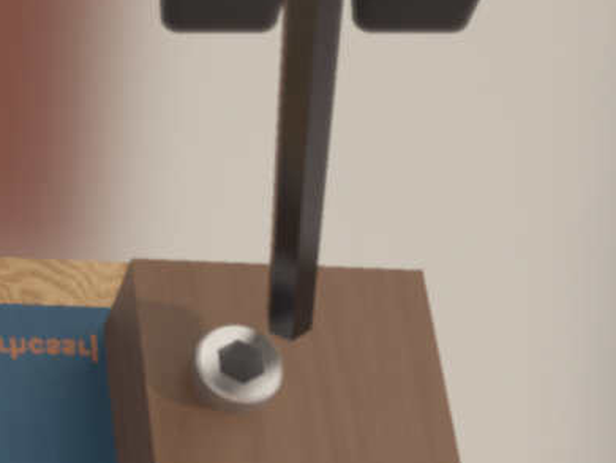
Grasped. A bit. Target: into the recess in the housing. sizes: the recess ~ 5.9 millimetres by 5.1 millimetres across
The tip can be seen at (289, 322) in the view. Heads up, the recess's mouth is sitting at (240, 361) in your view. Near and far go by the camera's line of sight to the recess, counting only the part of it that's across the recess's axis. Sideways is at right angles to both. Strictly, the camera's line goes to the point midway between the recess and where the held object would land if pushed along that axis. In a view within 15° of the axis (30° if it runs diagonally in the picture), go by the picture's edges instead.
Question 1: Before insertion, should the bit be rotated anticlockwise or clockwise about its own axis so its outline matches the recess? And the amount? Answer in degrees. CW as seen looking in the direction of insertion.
anticlockwise, 3°

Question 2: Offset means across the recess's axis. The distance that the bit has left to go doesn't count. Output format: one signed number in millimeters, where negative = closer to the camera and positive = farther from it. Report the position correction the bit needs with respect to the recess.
-7

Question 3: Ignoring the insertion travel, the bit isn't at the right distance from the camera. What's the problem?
It's too far from the camera.

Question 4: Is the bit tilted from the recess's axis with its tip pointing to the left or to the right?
right

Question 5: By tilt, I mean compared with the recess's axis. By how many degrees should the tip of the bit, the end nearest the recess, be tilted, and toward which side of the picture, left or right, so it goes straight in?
14° to the left

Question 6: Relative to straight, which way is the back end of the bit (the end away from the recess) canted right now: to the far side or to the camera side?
Camera side

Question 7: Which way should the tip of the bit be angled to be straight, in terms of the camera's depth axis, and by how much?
Toward the camera, 8°
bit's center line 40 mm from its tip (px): (306, 88)
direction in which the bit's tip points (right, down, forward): [0.12, 0.42, 0.90]
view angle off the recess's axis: 36°
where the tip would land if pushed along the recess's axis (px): (284, 330)
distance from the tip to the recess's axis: 7 mm
